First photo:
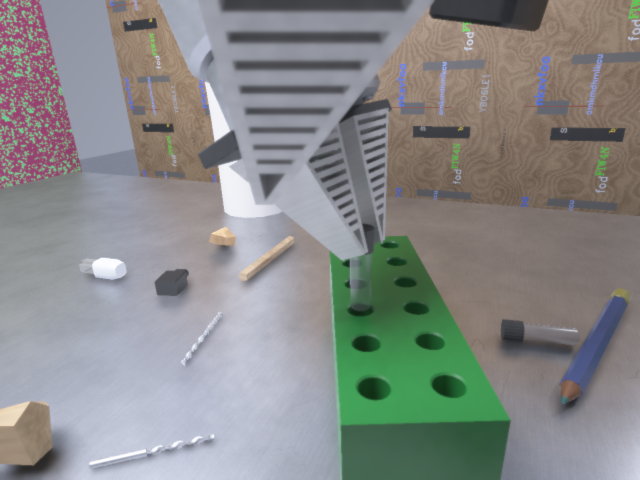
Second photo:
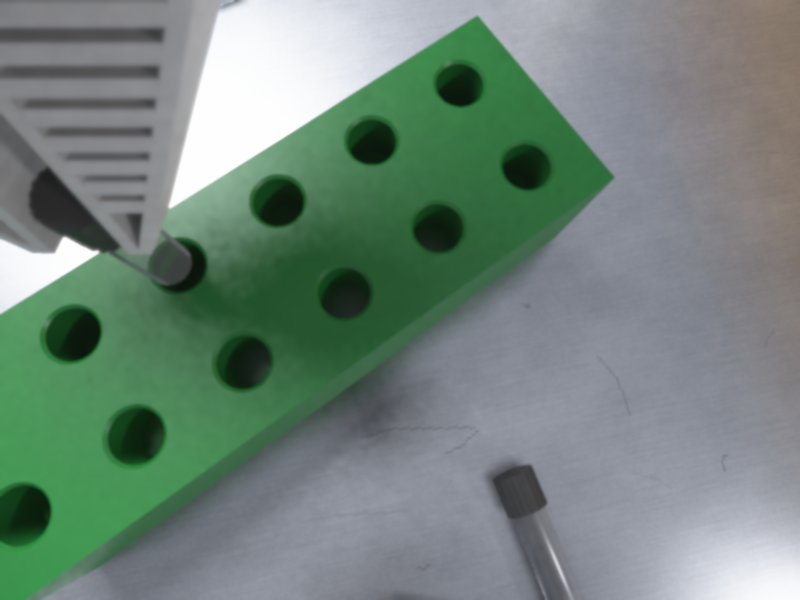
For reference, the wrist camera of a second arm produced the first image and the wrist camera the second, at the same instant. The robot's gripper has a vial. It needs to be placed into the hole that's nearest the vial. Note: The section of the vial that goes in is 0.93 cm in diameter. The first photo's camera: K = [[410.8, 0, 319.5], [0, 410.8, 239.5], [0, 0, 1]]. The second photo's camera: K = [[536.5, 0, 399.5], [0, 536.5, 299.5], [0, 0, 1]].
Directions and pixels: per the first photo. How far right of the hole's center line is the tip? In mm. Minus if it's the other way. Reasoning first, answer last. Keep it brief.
Tip at (360, 306), hole at (360, 309)
Gap along the axis ≈ 2.0 mm
Pushed straight in, it lands at (360, 310)
Its miss has a component of 0.1 px right
Scale that way ≈ 2.17 px/mm
Offset = 0.1 / 2.17 = 0.0 mm
So: 0.0
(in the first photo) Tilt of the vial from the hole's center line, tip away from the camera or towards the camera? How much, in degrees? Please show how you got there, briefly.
If it were straight, the vial would be seen about 59° from end-on
It's seen about 60° from end-on
Its back end leans 60 - 59 = 1° away from the camera, so its tip points towards the camera
So: 1° towards
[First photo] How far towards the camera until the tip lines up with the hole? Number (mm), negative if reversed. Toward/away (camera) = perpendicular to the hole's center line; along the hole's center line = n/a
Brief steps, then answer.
The first photo: tip at (360, 306), hole at (360, 309)
The second photo: tip at (171, 264), hole at (178, 265)
Let g be the gap along the axis, d the offset away from the first photo's camera, and s the offset to the right in the first photo
s ≈ 0.0 mm
In the first photo it looks 1.3 mm out along the axis: 0.86 g + 0.51 d = 1.3
In the second photo it looks 0.8 mm across the axis (down is positive): -0.91 d + 0.41 s = 0.8
Solving: g = 2.0 mm, d = -0.9 mm
So: -0.9
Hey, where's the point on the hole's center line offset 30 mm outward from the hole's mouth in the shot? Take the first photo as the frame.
(360, 249)
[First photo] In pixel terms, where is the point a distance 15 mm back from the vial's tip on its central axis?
(360, 276)
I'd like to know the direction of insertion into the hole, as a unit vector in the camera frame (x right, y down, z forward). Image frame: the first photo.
[0.04, 0.93, 0.36]
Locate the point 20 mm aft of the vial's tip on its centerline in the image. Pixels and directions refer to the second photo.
(128, 234)
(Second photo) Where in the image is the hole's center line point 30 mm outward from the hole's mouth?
(109, 216)
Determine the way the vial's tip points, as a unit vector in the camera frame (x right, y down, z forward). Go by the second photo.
[-0.04, 0.20, 0.98]
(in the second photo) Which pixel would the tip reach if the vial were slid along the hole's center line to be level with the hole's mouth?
(174, 267)
